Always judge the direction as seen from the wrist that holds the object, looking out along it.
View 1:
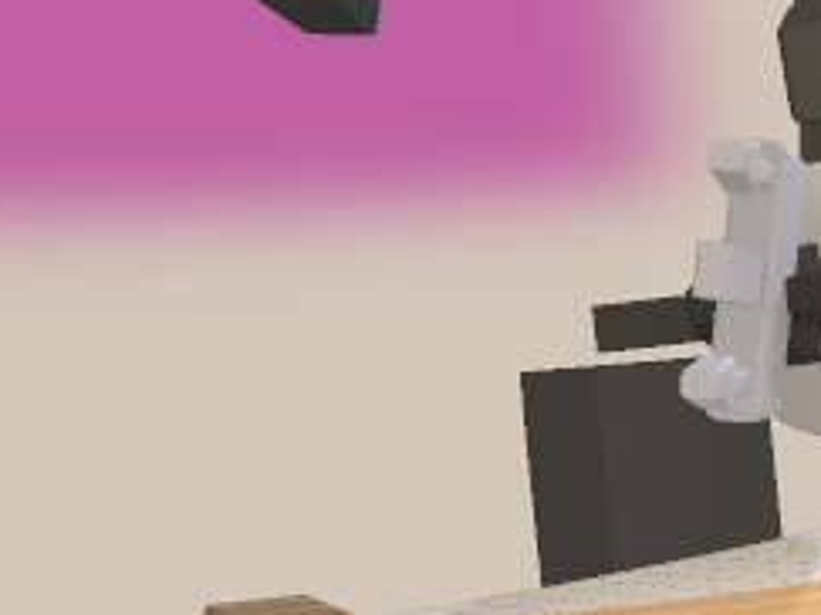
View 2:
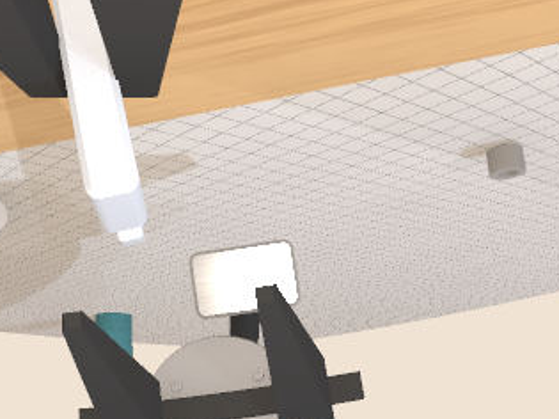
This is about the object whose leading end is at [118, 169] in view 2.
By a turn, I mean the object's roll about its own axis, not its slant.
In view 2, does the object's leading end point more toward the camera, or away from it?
away
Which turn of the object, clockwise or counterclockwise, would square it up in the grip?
clockwise
